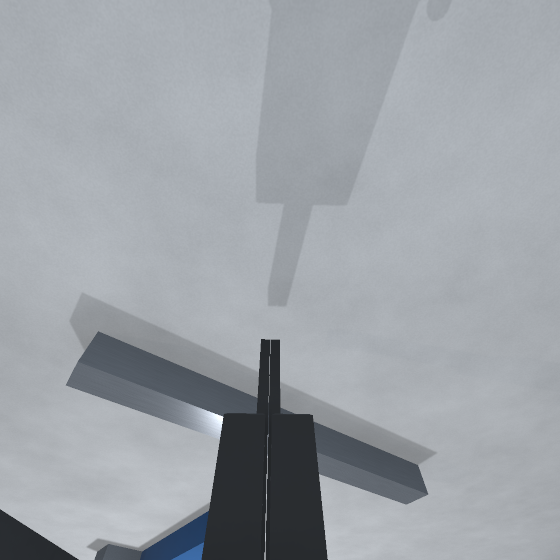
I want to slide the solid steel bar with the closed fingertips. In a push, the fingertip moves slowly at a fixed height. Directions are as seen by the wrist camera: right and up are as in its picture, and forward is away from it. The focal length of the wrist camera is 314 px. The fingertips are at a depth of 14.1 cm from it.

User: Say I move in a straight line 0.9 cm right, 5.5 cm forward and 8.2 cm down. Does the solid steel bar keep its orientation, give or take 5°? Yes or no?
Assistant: Yes

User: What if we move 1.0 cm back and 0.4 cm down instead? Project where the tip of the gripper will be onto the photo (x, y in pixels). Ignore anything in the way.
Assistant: (269, 362)

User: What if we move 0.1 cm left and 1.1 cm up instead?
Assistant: (267, 323)
